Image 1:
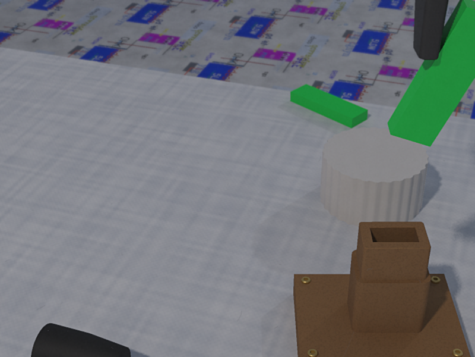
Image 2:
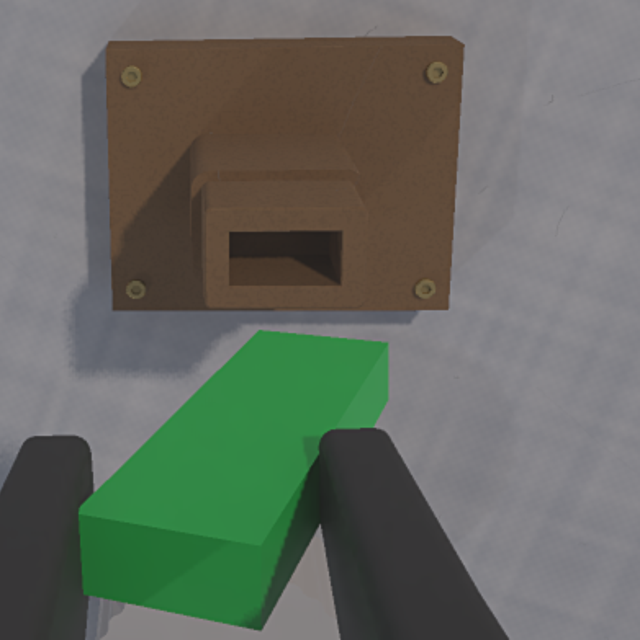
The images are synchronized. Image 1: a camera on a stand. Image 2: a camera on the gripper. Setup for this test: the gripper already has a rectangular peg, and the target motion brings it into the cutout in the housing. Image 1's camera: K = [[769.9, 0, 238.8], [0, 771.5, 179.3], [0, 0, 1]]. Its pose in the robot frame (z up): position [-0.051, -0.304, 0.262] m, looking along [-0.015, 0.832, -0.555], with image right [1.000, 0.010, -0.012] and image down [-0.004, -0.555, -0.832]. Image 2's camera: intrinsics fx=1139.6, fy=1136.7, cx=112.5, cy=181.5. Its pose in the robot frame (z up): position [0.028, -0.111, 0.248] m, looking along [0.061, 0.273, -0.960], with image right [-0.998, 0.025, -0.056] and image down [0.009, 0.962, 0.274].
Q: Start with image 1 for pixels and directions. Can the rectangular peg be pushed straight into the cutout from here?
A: No. Swing the rectangular peg's rear end 21 deg to the left, pivoting on its tip. Shift the rectangular peg 3.9 mm further from the camera. Then slide it straight in.

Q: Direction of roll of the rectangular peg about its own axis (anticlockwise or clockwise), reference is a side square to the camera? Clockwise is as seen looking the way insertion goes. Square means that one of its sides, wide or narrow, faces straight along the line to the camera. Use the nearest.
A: anticlockwise
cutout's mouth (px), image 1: (394, 234)
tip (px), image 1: (408, 134)
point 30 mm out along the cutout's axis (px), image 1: (401, 175)
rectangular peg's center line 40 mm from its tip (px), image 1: (461, 48)
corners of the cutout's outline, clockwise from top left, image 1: (369, 227), (415, 227), (419, 241), (373, 241)
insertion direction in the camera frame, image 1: [0.01, 0.83, 0.56]
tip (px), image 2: (322, 364)
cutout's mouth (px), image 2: (285, 259)
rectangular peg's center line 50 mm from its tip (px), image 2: (190, 537)
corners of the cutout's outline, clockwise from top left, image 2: (229, 232), (342, 231), (340, 286), (229, 286)
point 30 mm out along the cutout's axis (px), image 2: (303, 327)
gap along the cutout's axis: 51.4 mm
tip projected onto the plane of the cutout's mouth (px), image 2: (286, 237)
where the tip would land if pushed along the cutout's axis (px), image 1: (395, 240)

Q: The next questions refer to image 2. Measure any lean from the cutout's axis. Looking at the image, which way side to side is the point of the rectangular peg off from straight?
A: Right

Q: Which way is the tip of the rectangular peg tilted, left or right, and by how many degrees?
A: Right, 18 degrees

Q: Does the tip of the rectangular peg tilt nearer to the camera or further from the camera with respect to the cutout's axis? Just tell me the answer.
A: further

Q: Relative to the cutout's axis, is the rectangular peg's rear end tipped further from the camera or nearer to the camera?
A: nearer
